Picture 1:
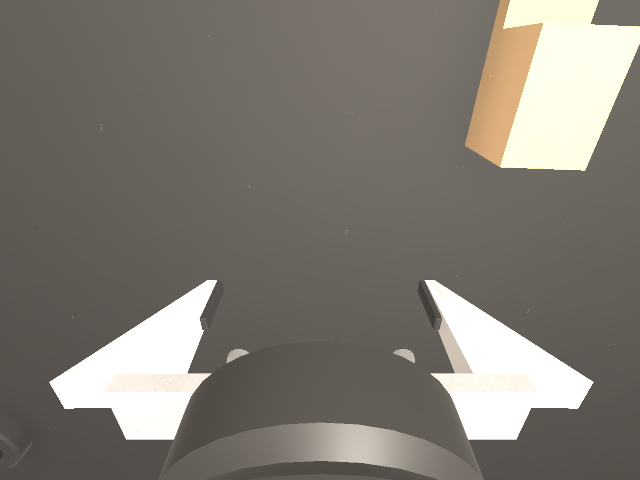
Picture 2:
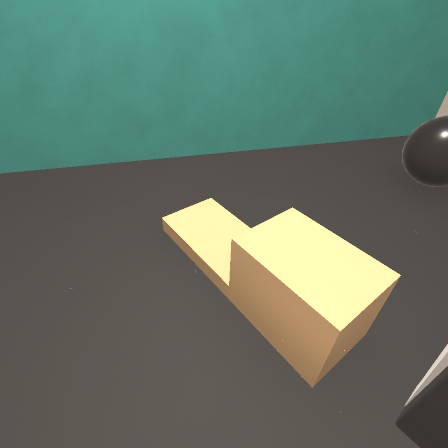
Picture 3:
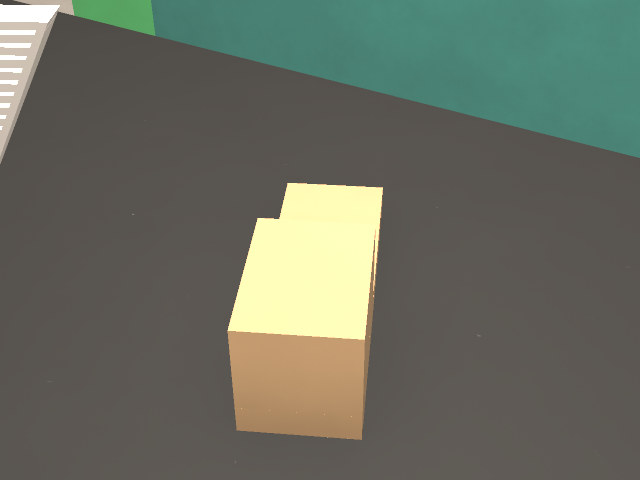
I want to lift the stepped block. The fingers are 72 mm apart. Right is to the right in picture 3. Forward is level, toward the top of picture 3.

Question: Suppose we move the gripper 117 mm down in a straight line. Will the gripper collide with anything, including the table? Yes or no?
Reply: No
